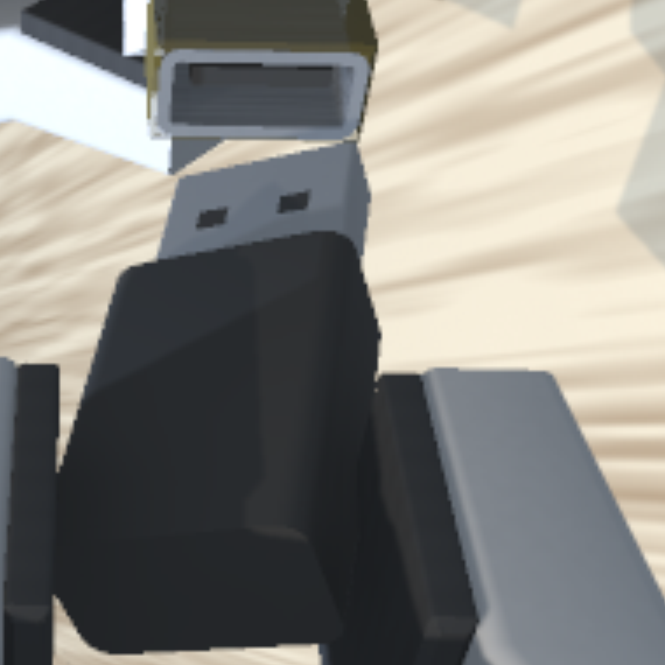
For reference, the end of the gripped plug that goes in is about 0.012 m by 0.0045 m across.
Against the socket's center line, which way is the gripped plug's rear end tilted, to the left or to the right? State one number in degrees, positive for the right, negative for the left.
-12
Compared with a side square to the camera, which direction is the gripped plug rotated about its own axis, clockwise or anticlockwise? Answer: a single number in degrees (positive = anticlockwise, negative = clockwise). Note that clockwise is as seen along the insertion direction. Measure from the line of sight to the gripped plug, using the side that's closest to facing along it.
25
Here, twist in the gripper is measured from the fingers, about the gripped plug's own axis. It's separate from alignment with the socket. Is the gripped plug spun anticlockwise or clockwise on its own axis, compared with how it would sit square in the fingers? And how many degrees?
23° anticlockwise
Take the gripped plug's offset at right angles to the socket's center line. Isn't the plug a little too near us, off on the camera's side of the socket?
No
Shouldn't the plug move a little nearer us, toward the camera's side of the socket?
Yes
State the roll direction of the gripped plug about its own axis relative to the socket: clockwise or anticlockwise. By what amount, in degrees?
23° anticlockwise
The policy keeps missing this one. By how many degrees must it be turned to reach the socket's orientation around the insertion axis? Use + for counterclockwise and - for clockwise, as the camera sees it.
-23°
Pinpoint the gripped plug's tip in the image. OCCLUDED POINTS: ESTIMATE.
(273, 185)
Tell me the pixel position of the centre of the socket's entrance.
(260, 95)
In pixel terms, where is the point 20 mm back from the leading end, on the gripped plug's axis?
(230, 395)
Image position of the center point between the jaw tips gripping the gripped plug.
(200, 506)
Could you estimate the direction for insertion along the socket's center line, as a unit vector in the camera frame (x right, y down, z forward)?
[0.03, -0.73, 0.68]
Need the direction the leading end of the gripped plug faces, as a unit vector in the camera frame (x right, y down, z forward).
[0.23, -0.75, 0.62]
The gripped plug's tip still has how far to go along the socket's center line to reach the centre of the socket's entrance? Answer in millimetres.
7.5 mm
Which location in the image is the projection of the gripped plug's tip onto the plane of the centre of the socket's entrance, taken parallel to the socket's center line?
(264, 124)
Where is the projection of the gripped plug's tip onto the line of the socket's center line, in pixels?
(269, 156)
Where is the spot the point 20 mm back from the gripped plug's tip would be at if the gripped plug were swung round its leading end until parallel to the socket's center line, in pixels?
(303, 387)
